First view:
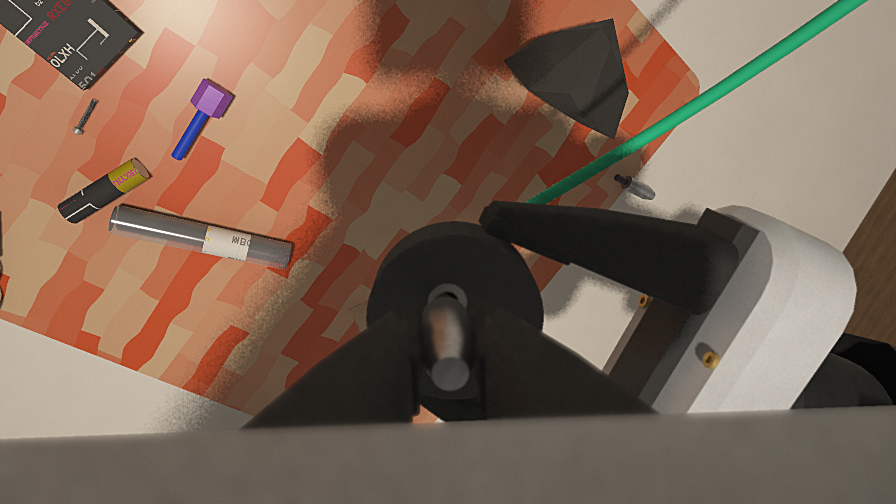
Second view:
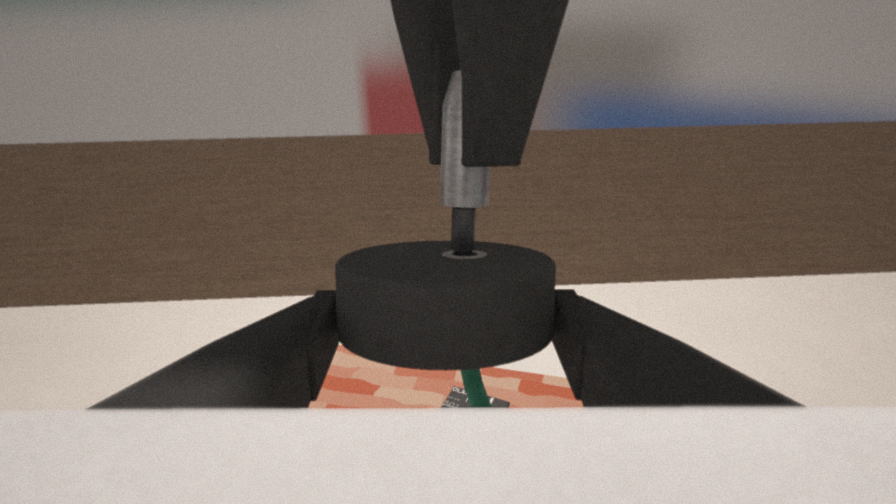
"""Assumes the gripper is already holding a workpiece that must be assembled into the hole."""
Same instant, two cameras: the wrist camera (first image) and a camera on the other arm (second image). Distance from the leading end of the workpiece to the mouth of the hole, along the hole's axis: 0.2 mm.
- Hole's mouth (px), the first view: [447, 301]
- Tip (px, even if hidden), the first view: [443, 302]
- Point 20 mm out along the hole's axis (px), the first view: [448, 334]
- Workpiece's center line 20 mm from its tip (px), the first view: [446, 333]
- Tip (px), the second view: [462, 252]
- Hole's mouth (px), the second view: [464, 254]
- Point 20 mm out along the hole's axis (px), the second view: [464, 165]
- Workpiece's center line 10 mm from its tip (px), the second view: [464, 208]
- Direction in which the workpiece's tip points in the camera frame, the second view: [-0.03, 0.98, 0.20]
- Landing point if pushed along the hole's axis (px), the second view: [462, 253]
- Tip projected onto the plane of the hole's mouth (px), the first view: [443, 302]
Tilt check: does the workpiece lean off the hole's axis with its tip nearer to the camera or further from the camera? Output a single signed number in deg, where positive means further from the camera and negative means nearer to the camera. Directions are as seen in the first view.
2
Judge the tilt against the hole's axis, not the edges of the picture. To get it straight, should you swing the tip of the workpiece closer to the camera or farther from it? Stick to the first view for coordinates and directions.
closer
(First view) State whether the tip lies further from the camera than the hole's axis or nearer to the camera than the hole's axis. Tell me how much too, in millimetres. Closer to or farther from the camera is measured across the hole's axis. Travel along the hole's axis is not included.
0.0 mm
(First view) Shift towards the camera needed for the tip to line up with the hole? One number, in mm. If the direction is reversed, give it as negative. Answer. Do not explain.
0.0
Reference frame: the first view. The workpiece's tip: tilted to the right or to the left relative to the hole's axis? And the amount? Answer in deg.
2 deg left
